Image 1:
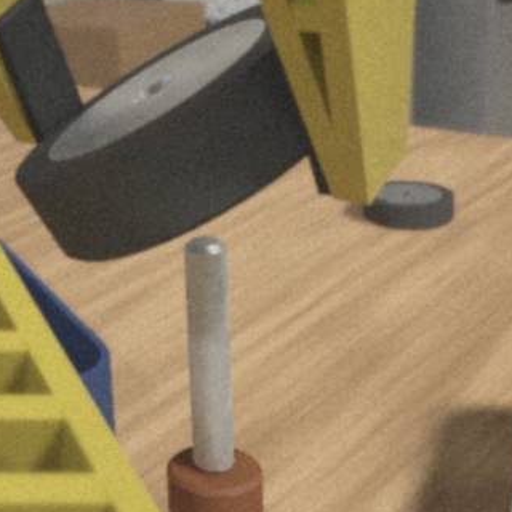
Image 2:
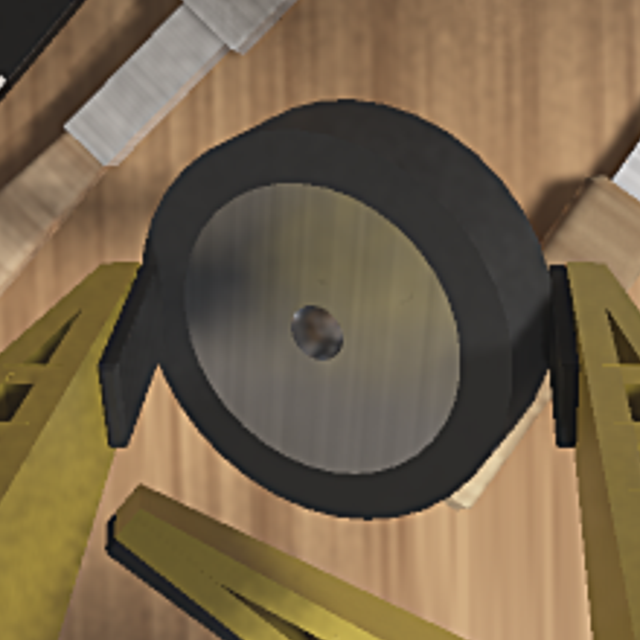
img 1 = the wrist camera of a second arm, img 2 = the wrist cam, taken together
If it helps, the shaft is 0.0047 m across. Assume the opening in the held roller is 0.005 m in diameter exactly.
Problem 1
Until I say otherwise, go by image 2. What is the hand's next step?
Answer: Swing the held roller's tail end 24° to the right and 16° toward the top of the picture, pivoting on its leading end. Shift the held roller 2.2 mm to the left and 2.5 mm toward the top of the picture. Then slide it straight on.
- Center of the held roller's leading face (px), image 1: [205, 168]
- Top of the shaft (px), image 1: [204, 240]
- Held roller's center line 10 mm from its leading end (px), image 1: [154, 92]
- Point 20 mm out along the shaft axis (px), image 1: [197, 67]
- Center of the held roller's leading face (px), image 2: [373, 287]
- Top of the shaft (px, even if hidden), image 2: [357, 251]
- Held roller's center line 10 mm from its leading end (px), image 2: [319, 331]
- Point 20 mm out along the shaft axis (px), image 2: [338, 271]
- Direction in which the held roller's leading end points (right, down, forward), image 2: [0.40, -0.33, 0.85]
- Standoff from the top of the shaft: 9.6 mm
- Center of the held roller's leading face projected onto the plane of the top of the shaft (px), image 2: [379, 277]
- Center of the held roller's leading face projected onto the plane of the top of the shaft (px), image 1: [208, 251]
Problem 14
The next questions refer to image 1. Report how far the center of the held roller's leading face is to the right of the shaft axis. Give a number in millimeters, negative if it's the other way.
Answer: 0.4
